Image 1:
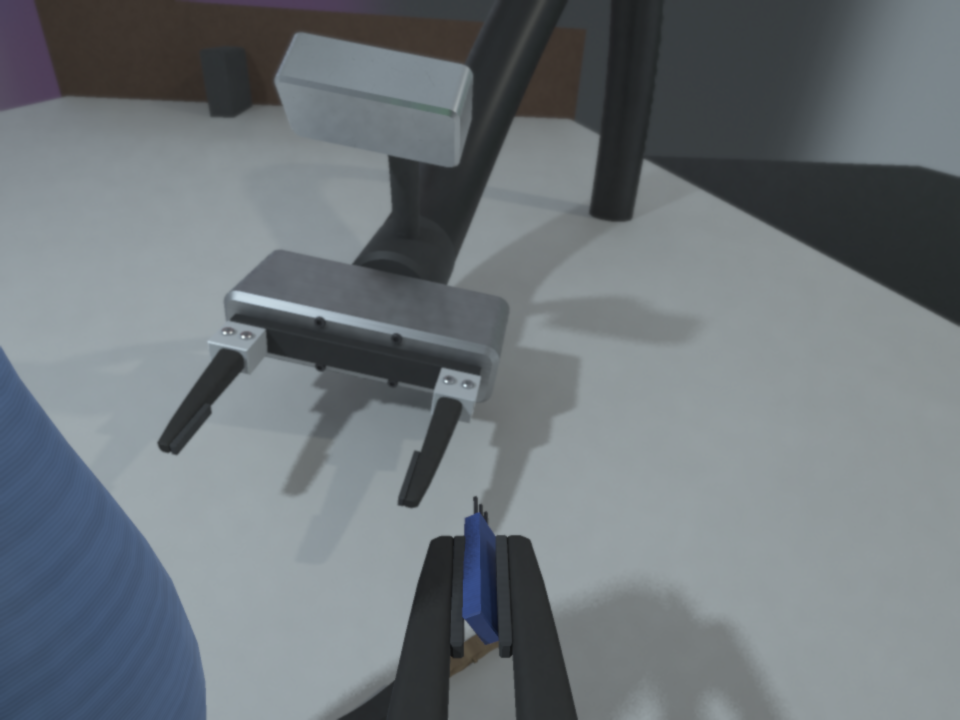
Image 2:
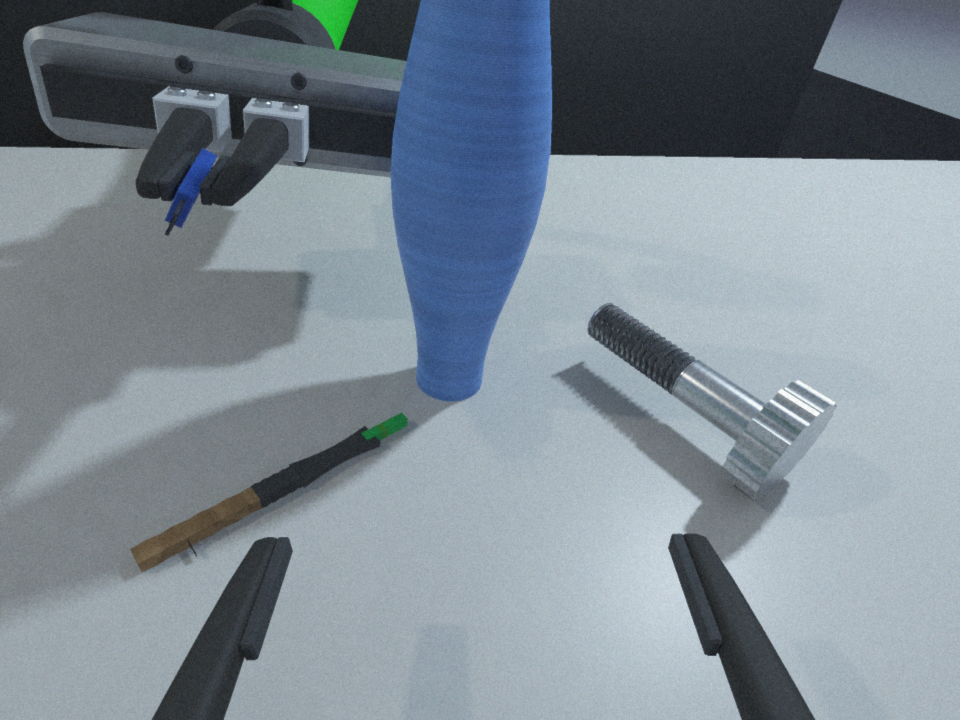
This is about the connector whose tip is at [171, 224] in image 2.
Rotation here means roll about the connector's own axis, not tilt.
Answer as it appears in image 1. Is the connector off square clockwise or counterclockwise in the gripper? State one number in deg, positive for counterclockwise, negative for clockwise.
26.5
